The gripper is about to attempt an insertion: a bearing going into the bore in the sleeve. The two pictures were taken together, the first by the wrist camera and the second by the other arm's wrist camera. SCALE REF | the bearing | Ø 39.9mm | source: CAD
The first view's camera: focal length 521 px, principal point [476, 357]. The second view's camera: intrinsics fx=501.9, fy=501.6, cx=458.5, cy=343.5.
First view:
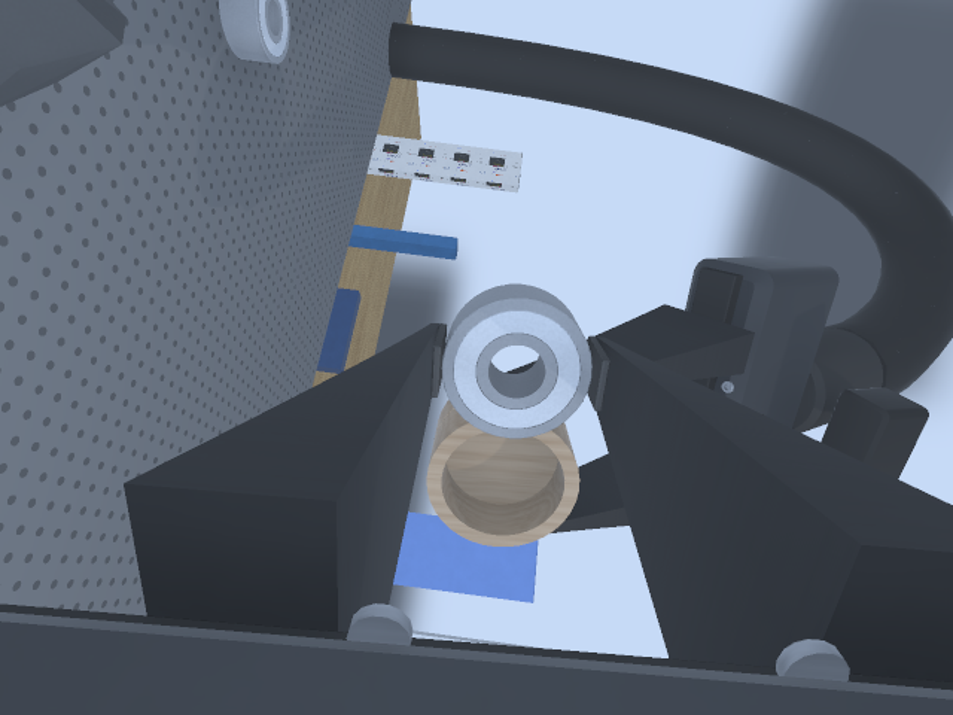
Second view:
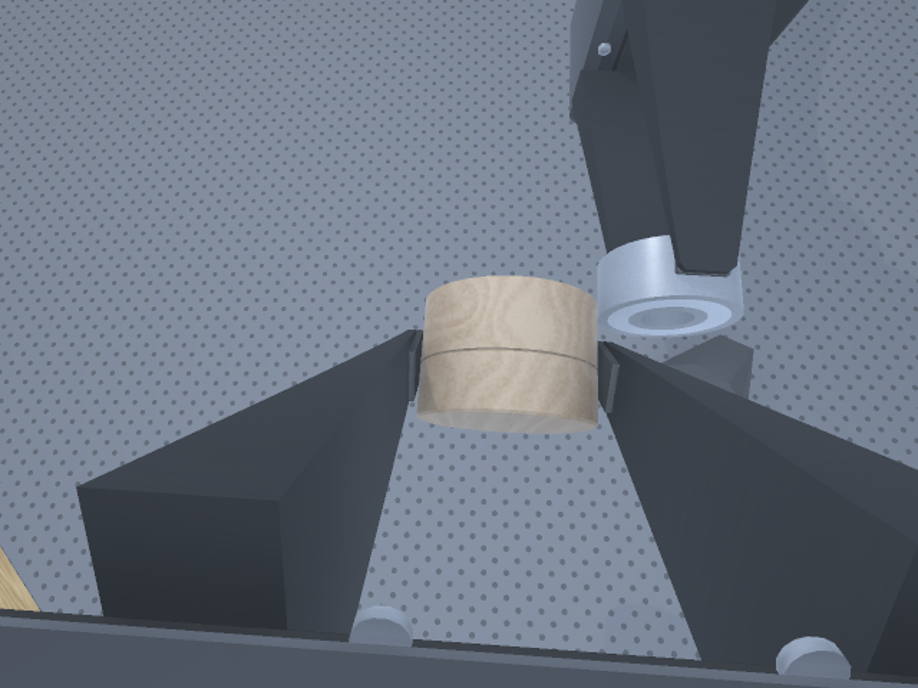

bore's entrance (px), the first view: [502, 484]
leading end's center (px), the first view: [514, 350]
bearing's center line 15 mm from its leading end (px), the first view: [516, 368]
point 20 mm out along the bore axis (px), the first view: [504, 524]
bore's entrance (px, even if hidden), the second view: [510, 308]
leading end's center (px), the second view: [667, 319]
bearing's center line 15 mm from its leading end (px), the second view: [664, 272]
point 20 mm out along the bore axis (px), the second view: [512, 247]
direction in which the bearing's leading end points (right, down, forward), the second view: [-0.06, 0.96, -0.26]
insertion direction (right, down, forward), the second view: [-0.06, 0.96, -0.26]
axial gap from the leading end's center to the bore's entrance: 0 mm
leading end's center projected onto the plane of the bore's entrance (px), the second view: [667, 319]
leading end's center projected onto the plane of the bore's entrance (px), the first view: [513, 350]
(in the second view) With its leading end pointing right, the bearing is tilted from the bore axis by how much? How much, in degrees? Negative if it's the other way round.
0.0
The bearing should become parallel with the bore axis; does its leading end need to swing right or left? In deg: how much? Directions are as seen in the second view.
0.0°
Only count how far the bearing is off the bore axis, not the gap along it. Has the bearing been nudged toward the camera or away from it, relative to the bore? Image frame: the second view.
Away from it
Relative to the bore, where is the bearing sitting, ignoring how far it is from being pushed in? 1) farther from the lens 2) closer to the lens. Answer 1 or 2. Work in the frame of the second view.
1
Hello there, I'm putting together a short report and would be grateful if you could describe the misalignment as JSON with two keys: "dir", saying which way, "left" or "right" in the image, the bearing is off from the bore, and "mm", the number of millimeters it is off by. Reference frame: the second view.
{"dir": "right", "mm": 45}
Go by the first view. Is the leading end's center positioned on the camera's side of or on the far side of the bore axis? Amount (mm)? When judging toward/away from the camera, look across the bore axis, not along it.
camera's side, 46 mm
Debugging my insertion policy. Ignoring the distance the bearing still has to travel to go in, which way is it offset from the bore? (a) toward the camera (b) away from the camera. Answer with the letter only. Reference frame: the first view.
a
